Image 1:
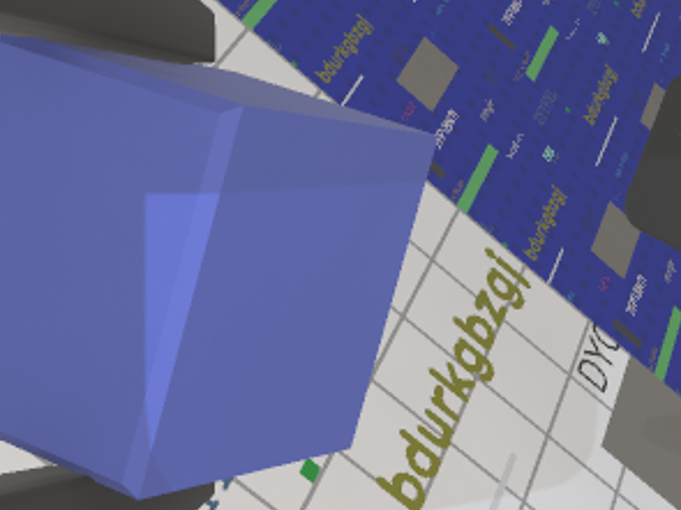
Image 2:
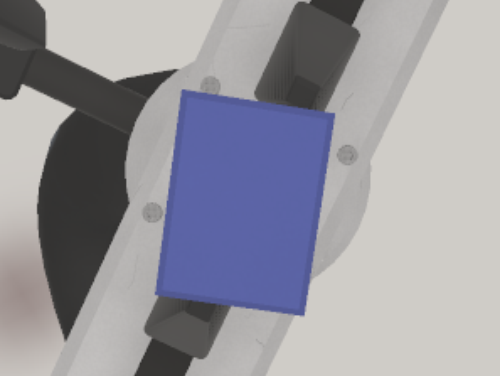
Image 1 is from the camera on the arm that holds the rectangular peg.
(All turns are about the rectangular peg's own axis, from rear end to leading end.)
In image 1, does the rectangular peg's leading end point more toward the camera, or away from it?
Away

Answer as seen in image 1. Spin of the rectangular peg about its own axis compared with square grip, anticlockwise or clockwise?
Clockwise
